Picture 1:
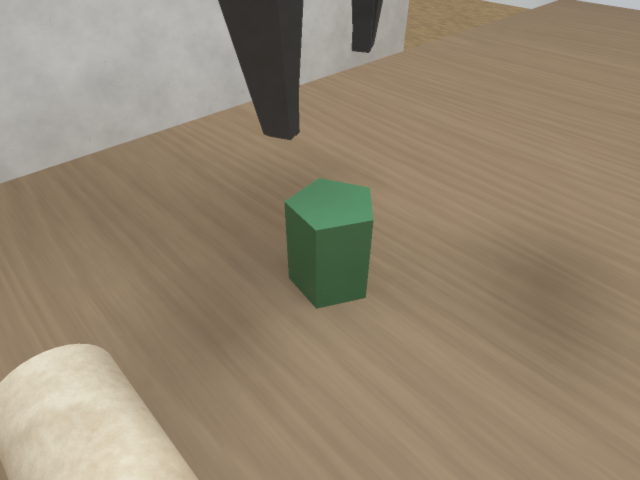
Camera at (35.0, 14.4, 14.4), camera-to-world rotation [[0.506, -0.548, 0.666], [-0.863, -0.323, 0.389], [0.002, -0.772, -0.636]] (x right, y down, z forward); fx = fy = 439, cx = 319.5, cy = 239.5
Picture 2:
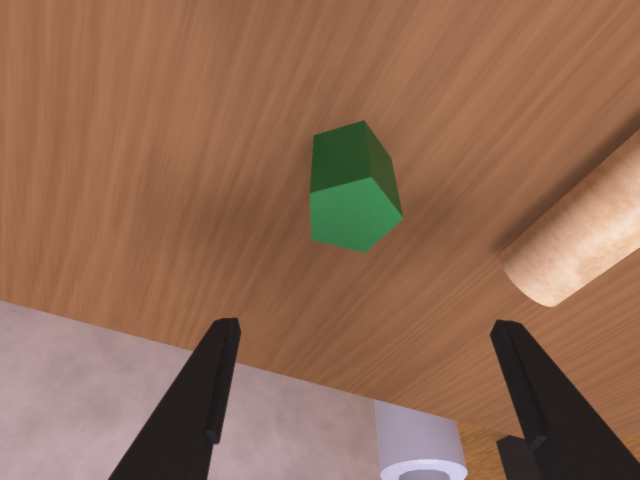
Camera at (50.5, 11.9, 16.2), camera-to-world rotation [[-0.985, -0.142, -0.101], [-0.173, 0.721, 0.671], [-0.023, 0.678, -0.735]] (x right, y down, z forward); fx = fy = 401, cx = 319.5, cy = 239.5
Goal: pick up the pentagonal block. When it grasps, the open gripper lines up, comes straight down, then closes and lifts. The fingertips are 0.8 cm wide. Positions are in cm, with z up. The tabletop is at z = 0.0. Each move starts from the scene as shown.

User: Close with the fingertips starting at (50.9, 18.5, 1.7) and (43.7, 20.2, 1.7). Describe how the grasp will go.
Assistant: A finger catches its edge, and pushes it aside.

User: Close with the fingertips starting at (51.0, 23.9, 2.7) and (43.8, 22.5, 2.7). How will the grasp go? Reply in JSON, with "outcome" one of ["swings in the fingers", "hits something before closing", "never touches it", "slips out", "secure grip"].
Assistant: {"outcome": "slips out"}

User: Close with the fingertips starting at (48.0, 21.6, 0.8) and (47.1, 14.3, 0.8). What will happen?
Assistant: A finger hits the pentagonal block on the way in.

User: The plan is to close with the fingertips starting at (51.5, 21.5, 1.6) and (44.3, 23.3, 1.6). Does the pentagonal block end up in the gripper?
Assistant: Yes.

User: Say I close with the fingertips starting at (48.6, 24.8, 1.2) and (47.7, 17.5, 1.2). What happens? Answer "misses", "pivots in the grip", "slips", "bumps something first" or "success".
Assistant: success

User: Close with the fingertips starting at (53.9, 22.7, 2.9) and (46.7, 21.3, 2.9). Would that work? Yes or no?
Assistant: No

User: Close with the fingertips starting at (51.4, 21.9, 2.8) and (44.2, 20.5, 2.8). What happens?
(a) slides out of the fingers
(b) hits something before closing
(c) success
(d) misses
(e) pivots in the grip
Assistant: c

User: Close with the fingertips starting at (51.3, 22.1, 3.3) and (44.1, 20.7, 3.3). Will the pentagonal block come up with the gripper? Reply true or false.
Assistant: true

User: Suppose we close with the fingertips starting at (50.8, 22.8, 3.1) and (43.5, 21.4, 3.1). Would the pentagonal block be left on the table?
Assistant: No.

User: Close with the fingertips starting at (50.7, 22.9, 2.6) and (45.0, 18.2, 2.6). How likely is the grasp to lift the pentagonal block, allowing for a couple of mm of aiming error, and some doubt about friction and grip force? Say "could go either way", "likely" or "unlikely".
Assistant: likely
